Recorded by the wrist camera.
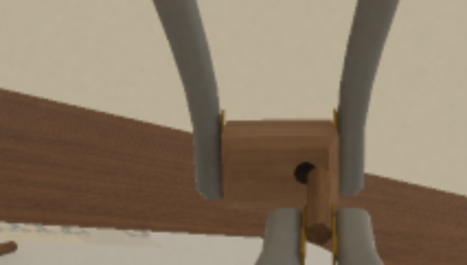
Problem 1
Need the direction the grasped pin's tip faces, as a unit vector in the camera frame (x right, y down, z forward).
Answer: [0.01, -0.32, 0.95]
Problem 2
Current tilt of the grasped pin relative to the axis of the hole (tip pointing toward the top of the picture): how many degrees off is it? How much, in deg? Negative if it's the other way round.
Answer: 4
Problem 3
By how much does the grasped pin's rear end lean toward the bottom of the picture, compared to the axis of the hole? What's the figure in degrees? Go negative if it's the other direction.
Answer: 4
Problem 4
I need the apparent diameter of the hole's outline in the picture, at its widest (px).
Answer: 23
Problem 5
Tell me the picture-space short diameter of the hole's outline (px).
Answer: 22
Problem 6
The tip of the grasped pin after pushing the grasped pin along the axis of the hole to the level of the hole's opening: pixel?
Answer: (318, 174)
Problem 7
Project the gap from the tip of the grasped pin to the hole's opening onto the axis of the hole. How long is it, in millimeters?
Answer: Hard to tell when looking along the axis: probably 0 to 9 mm. A look from the side would help.
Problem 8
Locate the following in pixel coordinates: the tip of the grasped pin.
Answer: (318, 177)
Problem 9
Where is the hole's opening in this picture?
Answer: (305, 173)
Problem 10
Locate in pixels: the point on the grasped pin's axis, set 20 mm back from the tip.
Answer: (318, 210)
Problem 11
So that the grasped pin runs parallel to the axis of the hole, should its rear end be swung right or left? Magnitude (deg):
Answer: 3° right
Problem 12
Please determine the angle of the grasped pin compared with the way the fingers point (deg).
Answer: 0
